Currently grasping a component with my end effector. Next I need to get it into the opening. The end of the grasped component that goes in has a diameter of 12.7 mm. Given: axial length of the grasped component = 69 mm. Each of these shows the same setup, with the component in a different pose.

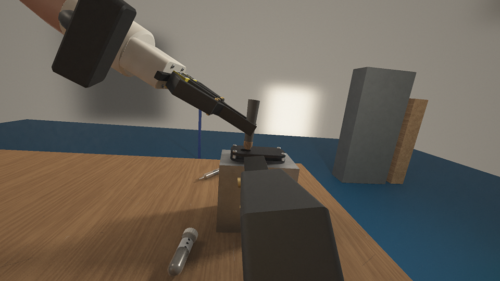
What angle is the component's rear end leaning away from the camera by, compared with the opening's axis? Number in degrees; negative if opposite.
+6
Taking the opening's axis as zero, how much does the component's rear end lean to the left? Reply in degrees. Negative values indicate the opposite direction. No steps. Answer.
-3
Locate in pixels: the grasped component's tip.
(247, 149)
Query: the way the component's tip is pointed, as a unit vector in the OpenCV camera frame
[-0.14, 0.98, 0.15]
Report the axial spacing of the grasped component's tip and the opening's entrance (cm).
0.09 cm

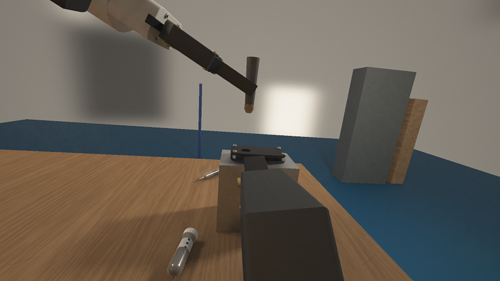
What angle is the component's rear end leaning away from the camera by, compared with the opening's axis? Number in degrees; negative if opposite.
0
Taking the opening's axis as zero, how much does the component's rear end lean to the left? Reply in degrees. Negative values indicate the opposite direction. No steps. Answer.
0
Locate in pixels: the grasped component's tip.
(248, 112)
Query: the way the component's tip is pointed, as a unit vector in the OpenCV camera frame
[-0.08, 0.97, 0.24]
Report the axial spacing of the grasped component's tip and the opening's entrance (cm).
5.24 cm

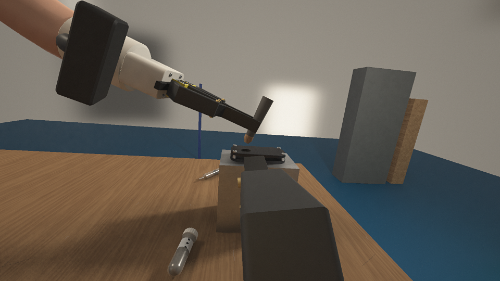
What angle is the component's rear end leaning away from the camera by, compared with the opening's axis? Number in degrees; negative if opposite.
-1
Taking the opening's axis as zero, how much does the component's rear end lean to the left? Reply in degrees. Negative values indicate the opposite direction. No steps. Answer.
-21
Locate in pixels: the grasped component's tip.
(246, 142)
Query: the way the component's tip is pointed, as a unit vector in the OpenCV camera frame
[-0.44, 0.87, 0.23]
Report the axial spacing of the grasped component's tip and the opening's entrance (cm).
0.94 cm

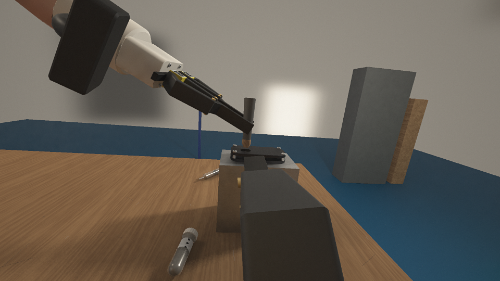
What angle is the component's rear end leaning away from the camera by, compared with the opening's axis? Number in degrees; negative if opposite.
+7
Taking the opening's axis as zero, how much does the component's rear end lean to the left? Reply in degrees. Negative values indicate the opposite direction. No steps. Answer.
0
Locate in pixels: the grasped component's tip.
(245, 147)
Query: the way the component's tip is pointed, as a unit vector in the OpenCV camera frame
[-0.08, 0.99, 0.12]
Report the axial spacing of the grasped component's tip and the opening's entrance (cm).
0.27 cm

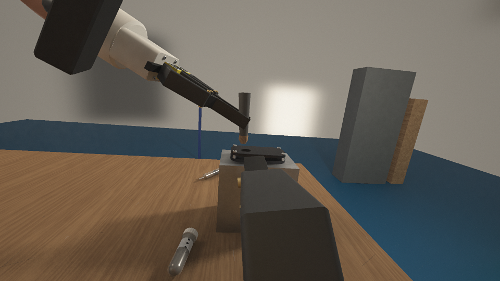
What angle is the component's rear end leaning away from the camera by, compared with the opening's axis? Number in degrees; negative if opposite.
+6
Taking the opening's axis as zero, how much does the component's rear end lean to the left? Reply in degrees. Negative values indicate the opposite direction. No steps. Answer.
+3
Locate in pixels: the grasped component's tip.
(243, 143)
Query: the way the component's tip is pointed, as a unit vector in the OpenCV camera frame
[-0.03, 0.99, 0.14]
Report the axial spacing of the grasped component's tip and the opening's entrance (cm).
0.92 cm

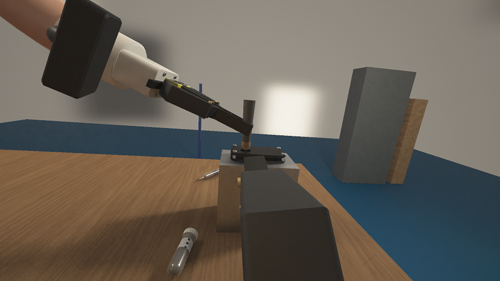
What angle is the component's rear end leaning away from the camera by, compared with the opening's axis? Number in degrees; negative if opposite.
+2
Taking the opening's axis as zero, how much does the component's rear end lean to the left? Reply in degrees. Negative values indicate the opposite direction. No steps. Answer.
0
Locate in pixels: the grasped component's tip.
(245, 149)
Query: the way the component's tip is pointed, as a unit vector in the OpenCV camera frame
[-0.08, 0.97, 0.21]
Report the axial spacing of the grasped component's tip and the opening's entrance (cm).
0.03 cm

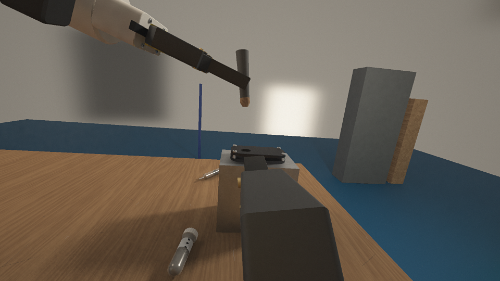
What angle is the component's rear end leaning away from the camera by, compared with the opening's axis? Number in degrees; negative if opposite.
+7
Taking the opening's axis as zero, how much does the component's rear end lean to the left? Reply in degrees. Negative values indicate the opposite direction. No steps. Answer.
+8
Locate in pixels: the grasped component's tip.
(245, 106)
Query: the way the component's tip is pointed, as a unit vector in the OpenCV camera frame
[0.06, 0.99, 0.12]
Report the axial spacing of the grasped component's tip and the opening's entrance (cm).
6.03 cm

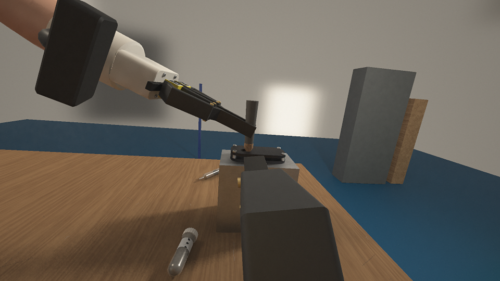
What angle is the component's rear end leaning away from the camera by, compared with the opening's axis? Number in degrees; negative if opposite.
0
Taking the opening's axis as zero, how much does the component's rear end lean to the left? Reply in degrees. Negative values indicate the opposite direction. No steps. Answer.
0
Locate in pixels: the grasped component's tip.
(248, 150)
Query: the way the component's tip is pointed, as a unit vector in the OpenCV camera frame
[-0.08, 0.97, 0.24]
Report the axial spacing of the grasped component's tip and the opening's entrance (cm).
0.02 cm
